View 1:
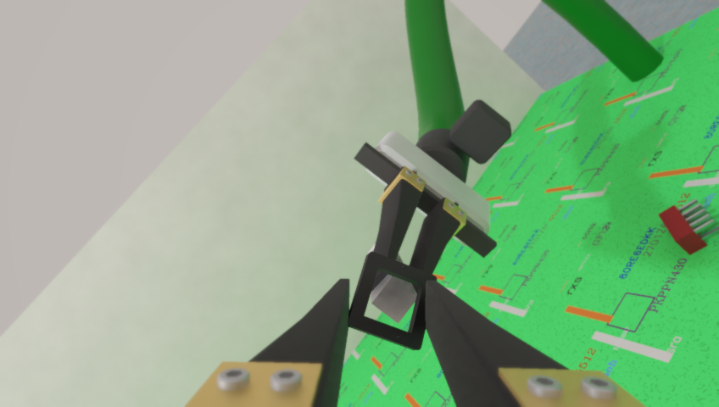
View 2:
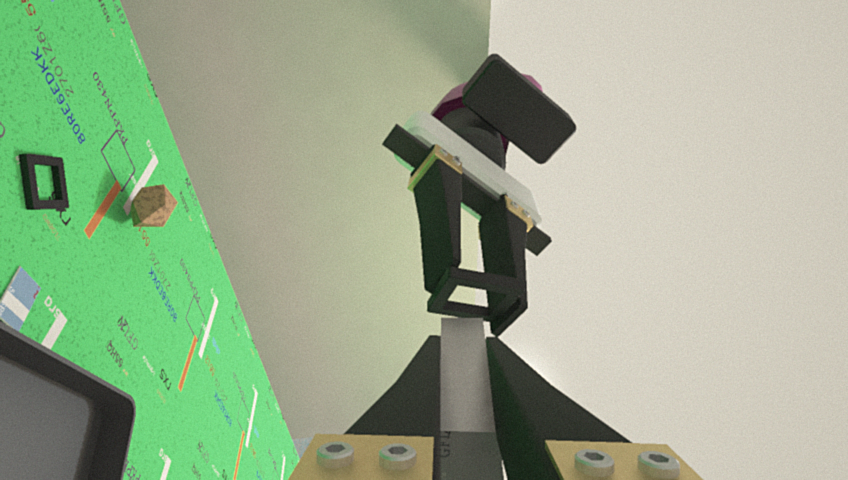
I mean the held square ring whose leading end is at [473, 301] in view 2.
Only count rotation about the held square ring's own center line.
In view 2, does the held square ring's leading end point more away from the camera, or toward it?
Toward
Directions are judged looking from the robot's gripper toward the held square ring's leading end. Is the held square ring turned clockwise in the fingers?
Yes
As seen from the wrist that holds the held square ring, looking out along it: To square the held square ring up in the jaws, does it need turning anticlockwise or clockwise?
Anticlockwise
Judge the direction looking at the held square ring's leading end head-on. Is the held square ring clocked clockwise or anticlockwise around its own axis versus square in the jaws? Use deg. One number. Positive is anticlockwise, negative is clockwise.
+16
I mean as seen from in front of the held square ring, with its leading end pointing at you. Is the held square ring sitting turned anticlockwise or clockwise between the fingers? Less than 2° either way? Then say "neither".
Anticlockwise
